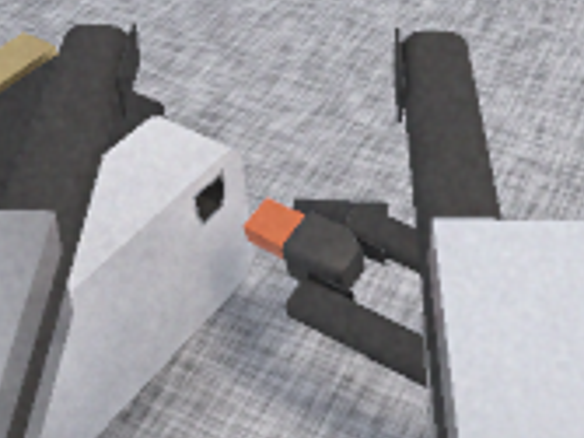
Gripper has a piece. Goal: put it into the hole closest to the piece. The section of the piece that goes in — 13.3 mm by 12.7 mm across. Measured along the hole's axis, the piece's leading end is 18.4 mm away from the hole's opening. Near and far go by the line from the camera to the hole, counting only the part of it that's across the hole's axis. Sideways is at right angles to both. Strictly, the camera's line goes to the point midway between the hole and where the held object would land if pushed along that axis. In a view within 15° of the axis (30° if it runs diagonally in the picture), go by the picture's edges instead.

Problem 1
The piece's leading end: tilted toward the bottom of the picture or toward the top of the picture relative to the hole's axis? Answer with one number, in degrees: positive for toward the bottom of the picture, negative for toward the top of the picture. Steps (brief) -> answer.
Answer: Leading end at [257, 222]
30 mm back along its center line: [333, 260]
If it were straight, that would be at [333, 259]
The difference has a component of 1.5 px toward the bottom of the picture
At about 3.23 px/mm, that's 1.5 / 3.23 = 0.5 mm
Its back end leans asin(0.5 / 30) = 1° that way, so its leading end points toward the top of the picture
Answer: -1

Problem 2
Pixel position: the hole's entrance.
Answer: [210, 199]

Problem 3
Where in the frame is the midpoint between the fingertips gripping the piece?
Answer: [324, 257]

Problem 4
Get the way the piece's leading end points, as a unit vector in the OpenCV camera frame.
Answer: [-0.82, -0.31, 0.48]

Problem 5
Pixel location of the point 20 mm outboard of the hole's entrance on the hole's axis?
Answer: [258, 222]

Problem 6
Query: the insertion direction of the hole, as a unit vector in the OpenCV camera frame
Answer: [-0.82, -0.30, 0.48]

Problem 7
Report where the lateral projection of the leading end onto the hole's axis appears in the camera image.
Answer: [254, 220]

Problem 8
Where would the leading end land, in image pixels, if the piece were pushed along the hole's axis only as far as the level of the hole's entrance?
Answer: [214, 202]
